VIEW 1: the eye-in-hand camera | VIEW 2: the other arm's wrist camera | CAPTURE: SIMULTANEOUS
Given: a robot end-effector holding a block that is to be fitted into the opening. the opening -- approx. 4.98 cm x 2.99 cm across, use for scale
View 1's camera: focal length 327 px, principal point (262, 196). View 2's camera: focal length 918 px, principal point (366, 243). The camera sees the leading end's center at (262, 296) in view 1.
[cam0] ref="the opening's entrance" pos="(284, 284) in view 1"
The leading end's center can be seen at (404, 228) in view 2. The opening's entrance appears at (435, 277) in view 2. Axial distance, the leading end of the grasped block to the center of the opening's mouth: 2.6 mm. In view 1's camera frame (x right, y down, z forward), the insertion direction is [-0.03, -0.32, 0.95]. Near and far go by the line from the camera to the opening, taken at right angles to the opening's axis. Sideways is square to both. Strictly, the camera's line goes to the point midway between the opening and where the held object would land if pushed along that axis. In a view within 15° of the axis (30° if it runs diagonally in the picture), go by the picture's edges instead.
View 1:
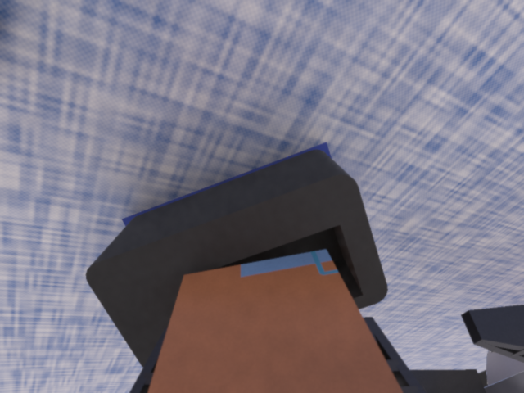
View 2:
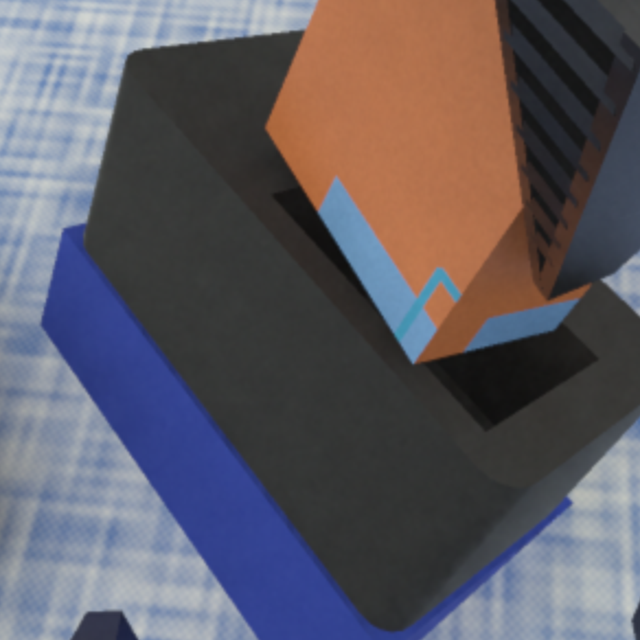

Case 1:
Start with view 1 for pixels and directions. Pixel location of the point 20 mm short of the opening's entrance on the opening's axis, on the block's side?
(291, 322)
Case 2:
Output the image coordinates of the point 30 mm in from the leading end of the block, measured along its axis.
(269, 364)
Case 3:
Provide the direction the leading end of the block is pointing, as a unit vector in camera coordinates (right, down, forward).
[-0.06, -0.31, 0.95]
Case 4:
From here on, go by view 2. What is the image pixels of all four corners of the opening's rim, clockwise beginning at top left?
(270, 194), (397, 159), (599, 359), (485, 432)
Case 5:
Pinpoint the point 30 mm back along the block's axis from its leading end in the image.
(493, 80)
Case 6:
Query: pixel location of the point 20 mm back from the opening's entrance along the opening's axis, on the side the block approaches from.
(491, 183)
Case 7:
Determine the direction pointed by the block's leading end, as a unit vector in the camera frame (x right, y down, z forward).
[-0.38, 0.68, 0.63]
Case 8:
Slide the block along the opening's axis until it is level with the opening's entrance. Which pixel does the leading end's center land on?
(398, 240)
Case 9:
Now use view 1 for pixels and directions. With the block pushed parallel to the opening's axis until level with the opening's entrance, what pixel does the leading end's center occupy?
(262, 292)
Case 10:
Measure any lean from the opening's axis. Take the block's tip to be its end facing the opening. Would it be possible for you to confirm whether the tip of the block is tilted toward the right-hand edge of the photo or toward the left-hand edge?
It is tilted toward the left-hand edge.
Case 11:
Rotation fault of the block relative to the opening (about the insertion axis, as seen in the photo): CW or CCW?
CW
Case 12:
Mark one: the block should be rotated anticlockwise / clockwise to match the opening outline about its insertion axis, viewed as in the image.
anticlockwise
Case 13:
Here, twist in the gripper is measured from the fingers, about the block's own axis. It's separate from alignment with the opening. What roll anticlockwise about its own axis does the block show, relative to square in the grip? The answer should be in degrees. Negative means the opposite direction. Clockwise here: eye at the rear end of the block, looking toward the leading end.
7
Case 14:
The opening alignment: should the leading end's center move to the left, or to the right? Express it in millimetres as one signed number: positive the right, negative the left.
8.4
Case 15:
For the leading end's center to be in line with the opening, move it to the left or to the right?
right
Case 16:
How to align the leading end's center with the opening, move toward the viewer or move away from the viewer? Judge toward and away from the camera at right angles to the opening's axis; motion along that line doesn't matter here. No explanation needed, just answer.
toward
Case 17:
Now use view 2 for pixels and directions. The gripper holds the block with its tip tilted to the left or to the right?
The tip is tilted to the left.
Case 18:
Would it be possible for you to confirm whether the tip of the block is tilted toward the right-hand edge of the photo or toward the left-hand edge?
It is tilted toward the left-hand edge.
